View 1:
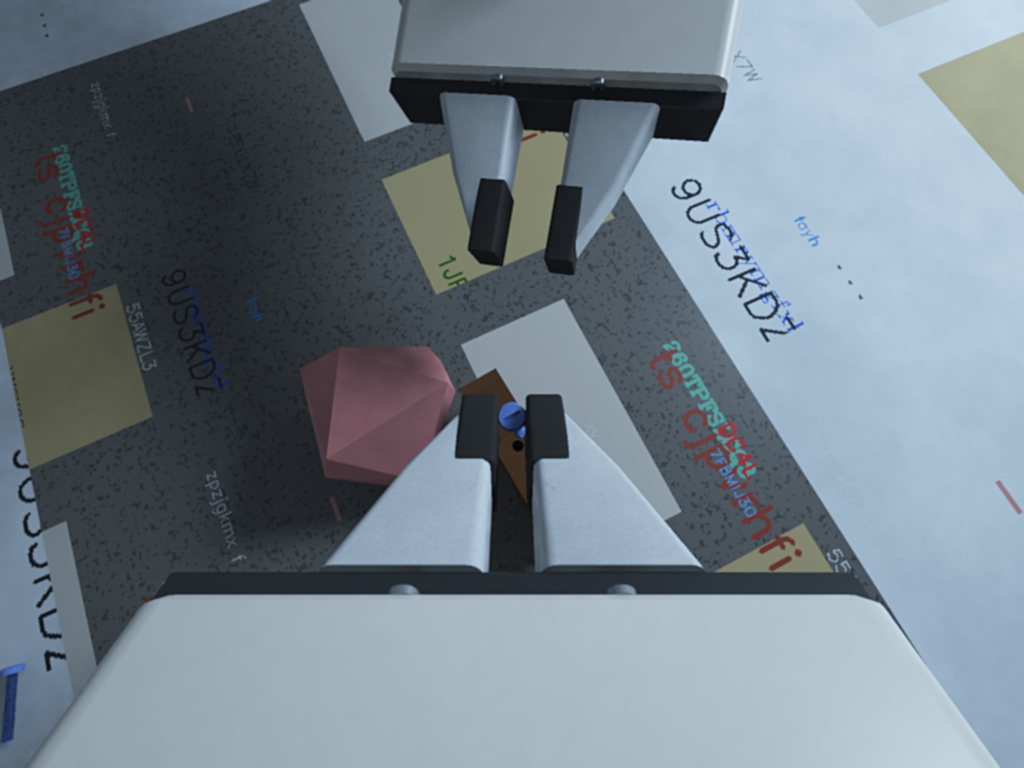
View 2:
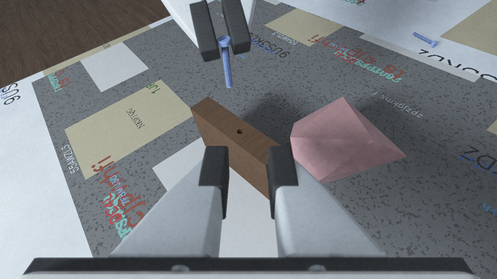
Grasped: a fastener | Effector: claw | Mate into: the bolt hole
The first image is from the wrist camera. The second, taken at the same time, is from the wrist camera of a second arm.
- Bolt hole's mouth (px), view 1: (517, 445)
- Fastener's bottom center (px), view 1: (519, 432)
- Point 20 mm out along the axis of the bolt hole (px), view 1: (518, 439)
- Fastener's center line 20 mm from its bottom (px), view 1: (514, 422)
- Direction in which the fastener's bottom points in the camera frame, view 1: [0.09, 0.25, 0.97]
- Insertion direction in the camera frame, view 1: [0.00, 0.25, 0.97]
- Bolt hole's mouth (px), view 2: (240, 131)
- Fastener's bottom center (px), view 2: (229, 86)
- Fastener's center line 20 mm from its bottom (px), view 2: (225, 56)
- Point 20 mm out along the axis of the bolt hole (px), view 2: (235, 111)
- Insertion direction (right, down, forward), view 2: [0.13, 0.65, 0.75]
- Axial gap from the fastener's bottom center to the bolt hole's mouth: 40.5 mm
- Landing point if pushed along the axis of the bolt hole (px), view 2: (240, 131)
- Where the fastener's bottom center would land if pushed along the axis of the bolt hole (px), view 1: (518, 446)
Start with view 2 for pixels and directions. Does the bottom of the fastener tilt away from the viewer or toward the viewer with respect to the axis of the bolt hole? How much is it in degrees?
1 degree toward
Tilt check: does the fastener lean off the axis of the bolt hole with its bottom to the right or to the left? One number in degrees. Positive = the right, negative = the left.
-5
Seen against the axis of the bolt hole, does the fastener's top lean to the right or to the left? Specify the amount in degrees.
5 degrees right
